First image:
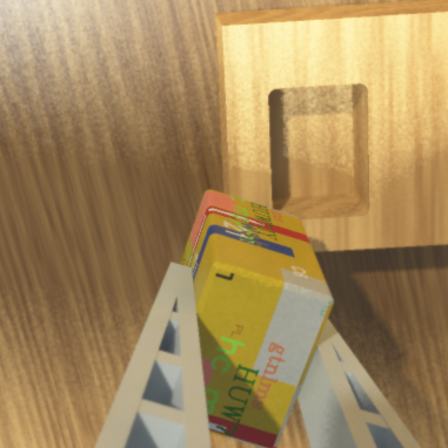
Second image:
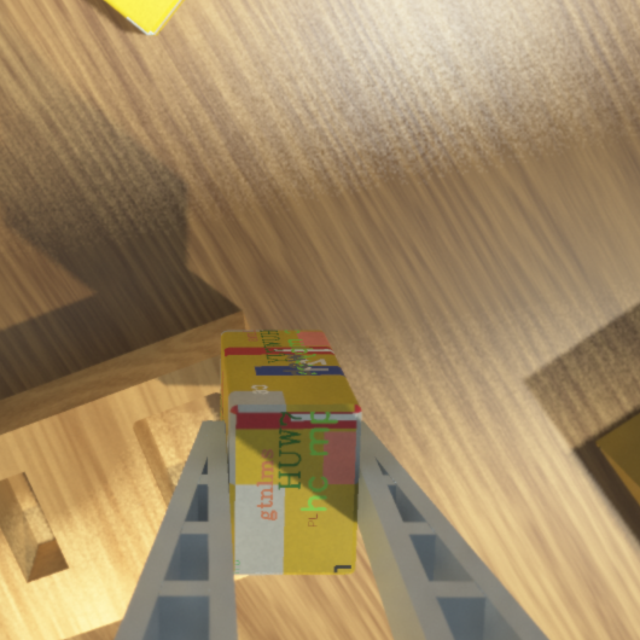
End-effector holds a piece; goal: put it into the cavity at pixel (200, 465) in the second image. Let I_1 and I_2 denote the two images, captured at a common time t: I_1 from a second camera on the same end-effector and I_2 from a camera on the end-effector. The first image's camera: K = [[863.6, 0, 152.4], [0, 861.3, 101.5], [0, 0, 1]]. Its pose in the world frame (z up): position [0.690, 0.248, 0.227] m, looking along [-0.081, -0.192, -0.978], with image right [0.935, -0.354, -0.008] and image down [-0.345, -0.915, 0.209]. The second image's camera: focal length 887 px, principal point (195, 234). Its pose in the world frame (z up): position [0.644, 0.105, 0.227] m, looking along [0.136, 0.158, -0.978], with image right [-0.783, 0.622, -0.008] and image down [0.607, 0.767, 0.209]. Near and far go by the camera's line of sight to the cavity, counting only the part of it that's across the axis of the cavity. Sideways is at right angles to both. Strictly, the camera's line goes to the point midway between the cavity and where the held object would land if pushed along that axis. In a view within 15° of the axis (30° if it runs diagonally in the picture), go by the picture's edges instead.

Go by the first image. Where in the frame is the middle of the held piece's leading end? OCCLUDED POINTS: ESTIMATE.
(231, 265)
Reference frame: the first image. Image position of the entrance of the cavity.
(319, 153)
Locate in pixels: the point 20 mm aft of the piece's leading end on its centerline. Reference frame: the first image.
(237, 305)
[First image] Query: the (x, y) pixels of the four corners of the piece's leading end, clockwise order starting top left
(208, 191), (296, 219), (252, 337), (167, 311)
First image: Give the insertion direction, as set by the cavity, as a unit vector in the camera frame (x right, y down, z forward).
[0.01, -0.21, 0.98]
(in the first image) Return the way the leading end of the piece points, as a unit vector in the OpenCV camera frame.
[0.03, -0.21, 0.98]
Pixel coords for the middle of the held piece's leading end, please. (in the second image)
(271, 398)
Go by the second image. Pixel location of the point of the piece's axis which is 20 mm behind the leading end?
(281, 438)
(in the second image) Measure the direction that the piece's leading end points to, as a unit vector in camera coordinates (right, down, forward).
[-0.01, -0.20, 0.98]
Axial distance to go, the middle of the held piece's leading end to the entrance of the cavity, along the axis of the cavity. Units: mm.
21 mm
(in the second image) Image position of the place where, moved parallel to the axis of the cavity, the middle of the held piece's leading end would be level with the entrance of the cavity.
(264, 364)
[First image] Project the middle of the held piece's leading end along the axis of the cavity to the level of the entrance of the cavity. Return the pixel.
(224, 232)
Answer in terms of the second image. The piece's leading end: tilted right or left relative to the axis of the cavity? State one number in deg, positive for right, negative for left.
-1.1
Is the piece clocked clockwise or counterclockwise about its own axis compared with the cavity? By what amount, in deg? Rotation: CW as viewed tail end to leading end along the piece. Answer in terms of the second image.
Clockwise, 21.2°
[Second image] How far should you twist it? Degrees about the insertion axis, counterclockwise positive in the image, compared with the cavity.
+21.2
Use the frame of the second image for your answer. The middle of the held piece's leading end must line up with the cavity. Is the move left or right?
Left
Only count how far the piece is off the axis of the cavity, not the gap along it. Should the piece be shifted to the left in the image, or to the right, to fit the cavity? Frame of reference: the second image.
It should be shifted to the left.
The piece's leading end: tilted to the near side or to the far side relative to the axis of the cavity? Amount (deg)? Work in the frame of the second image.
Far side, 0.3°
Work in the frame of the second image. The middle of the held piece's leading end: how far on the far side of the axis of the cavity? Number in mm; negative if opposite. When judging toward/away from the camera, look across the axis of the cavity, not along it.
-25
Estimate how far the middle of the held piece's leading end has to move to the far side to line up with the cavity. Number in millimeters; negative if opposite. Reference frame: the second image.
+25
